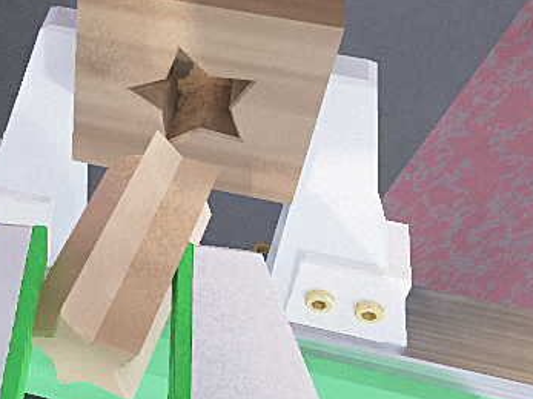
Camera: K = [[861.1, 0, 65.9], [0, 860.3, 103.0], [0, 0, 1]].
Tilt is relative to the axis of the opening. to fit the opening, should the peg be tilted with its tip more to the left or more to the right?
left
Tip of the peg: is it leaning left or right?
Right.
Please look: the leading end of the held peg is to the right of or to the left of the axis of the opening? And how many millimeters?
0.6 mm left
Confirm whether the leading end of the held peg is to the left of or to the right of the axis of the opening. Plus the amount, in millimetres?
0.6 mm left
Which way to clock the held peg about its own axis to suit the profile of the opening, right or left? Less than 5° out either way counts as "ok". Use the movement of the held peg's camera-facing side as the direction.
ok
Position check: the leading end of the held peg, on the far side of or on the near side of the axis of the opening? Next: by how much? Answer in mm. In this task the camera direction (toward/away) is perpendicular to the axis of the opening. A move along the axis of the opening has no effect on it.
2.4 mm to the near side
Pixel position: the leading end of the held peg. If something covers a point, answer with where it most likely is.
(170, 173)
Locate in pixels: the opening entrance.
(192, 102)
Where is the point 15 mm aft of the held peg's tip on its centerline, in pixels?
(122, 270)
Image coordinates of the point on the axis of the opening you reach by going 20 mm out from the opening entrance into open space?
(165, 216)
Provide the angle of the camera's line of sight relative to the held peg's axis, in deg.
47.8
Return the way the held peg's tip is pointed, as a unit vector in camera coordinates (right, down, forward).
[0.41, -0.61, 0.68]
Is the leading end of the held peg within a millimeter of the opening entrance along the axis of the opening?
no
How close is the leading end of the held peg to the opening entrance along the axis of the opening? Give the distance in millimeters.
15.6 mm
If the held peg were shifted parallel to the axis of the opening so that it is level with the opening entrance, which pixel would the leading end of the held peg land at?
(191, 87)
